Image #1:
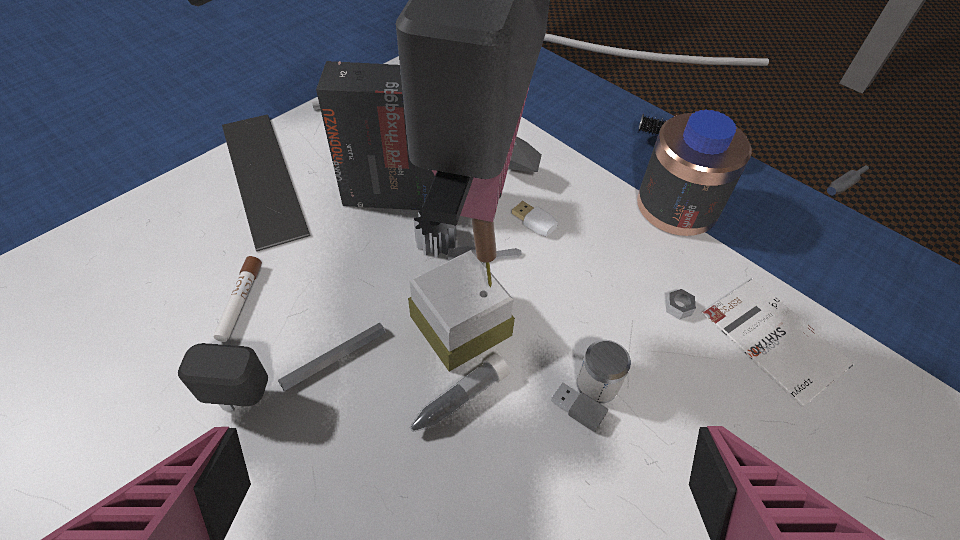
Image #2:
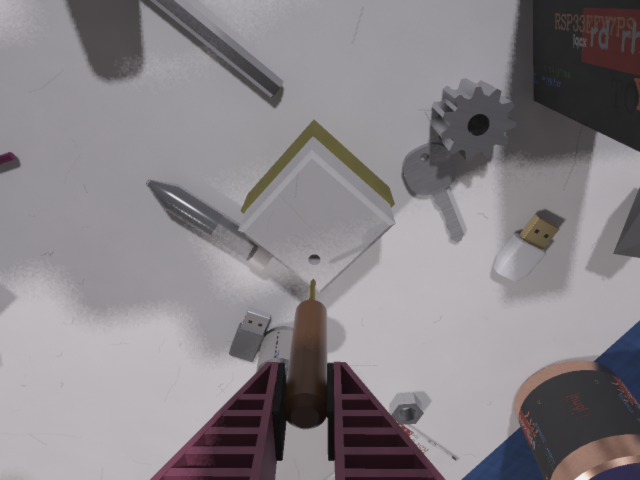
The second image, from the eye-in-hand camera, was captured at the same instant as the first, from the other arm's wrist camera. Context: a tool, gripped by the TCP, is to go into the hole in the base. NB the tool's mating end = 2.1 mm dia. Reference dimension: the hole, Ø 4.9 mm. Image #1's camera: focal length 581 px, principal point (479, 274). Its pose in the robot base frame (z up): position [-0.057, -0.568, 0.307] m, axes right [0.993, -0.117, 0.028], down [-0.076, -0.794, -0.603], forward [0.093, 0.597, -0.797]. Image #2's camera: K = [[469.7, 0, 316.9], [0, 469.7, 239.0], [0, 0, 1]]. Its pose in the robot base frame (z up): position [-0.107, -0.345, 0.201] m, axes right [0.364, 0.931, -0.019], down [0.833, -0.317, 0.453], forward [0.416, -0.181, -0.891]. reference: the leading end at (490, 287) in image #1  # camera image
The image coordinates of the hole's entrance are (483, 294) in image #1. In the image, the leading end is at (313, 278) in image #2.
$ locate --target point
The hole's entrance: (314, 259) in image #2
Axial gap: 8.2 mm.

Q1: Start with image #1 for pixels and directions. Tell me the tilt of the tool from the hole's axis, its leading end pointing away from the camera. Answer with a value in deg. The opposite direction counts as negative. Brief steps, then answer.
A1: If it were straight, the tool would be seen about 36° from end-on
It's seen about 38° from end-on
Its rear end leans 38 - 36 = 2° away from the camera, so its leading end points toward the camera
=> -2
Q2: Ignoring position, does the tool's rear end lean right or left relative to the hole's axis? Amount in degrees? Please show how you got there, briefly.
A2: Leading end at (490, 287)
50 mm back along its center line: (483, 224)
If it were straight, that would be at (495, 226)
The difference has a component of 12.2 px left
At about 2.08 px/mm, that's 12.2 / 2.08 = 5.9 mm
Its rear end leans asin(5.9 / 50) = 7° that way, so its leading end points right
=> Left, 7 degrees
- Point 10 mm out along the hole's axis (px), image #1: (484, 283)
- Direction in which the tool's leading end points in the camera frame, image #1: [0.09, 0.63, 0.77]
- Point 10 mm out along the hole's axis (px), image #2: (313, 272)
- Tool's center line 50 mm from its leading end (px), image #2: (308, 353)
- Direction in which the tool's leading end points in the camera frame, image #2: [0.02, -0.34, 0.94]
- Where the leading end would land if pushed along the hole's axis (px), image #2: (313, 267)
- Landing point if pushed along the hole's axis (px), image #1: (489, 295)
